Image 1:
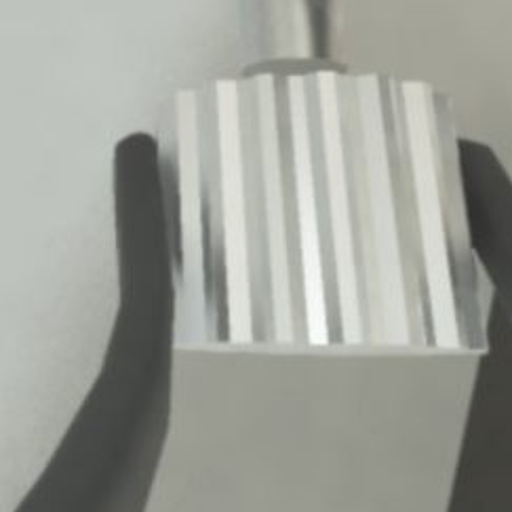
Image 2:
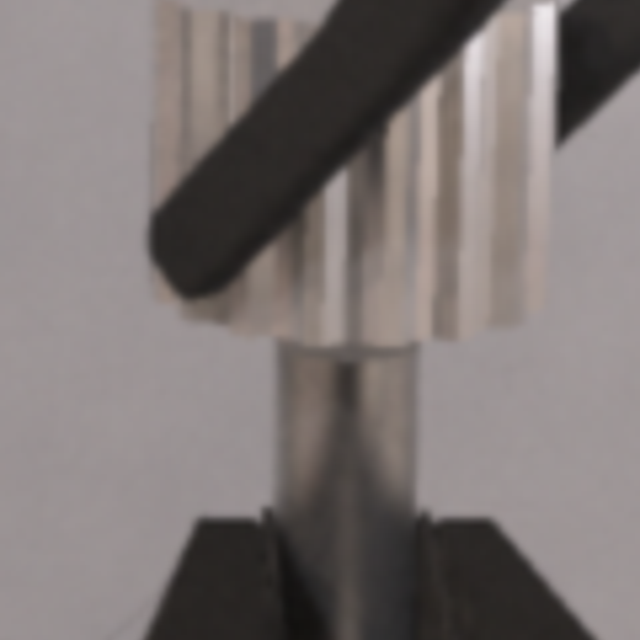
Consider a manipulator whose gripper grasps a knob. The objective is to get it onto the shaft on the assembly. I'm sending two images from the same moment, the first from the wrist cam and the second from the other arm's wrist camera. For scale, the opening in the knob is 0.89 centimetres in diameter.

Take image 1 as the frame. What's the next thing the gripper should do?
It's lined up and straight, so push it straight on.
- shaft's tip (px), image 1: x=293, y=71
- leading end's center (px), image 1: x=298, y=109
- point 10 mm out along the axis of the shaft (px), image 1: x=304, y=197
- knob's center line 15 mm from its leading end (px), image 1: x=316, y=310
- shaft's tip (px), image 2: x=347, y=339
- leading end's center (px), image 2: x=348, y=288
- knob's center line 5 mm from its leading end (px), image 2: x=350, y=205
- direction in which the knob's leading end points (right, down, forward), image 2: [-0.01, 0.98, 0.18]
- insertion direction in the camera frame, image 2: [-0.01, 0.98, 0.18]
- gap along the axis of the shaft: 3 mm
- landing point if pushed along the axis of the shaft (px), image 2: x=347, y=340
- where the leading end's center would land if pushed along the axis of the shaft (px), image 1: x=295, y=71
